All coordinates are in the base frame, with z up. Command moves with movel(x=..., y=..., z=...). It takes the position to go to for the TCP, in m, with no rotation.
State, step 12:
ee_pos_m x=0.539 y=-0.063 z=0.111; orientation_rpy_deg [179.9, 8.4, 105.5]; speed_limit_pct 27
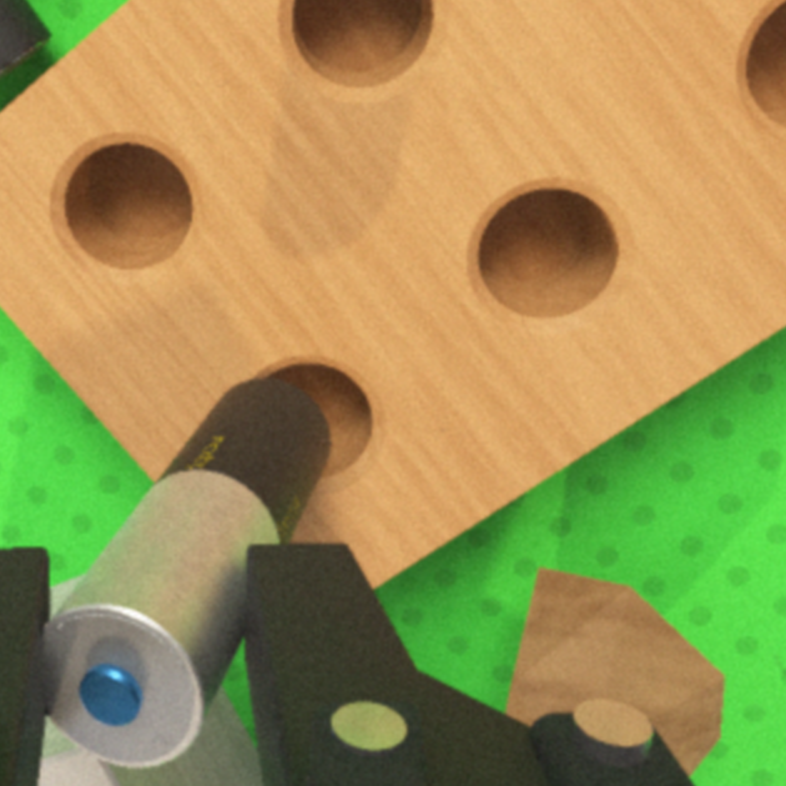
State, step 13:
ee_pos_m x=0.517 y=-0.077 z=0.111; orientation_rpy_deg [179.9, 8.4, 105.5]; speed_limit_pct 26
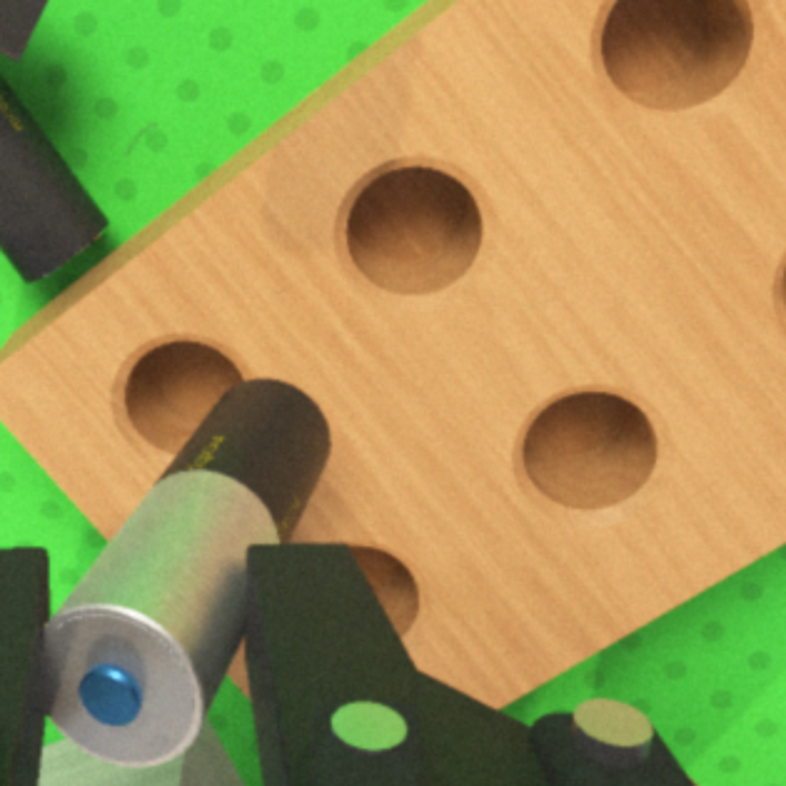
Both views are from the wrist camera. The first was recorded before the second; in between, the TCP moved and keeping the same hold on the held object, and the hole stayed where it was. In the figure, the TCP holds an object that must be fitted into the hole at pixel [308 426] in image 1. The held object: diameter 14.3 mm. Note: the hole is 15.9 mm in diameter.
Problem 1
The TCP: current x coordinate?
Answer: 0.517 m
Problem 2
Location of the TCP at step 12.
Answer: x=0.539 y=-0.063 z=0.111
